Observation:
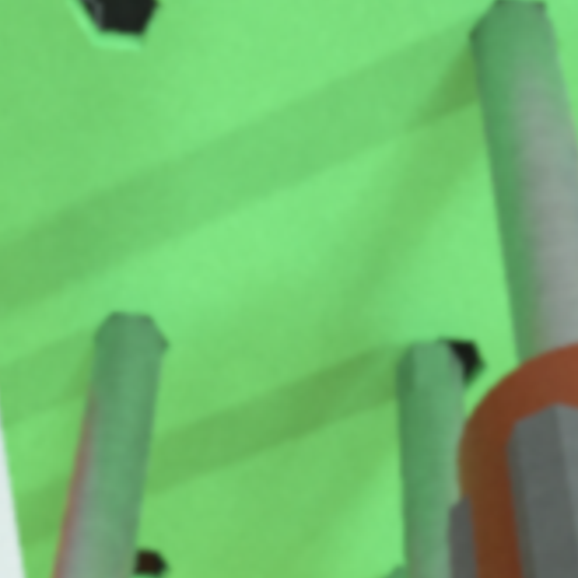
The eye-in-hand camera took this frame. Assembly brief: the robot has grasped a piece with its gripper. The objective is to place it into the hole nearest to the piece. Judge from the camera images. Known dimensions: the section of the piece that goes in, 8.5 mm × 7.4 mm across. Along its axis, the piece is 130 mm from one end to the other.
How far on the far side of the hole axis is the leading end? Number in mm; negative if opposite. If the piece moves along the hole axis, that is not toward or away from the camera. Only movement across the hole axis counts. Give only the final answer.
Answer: -2.0
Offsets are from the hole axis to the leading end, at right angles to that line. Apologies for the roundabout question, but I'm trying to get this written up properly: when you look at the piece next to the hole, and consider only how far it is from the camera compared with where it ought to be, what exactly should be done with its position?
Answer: Move it farther from the camera
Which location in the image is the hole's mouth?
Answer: (451, 367)
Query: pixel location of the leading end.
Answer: (428, 364)
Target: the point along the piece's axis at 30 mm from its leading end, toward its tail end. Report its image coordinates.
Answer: (439, 525)
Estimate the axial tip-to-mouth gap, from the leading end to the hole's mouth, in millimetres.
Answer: 1.5 mm
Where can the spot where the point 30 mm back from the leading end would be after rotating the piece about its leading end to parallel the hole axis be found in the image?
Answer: (439, 525)
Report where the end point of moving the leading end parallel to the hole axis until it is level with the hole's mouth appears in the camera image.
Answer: (427, 356)
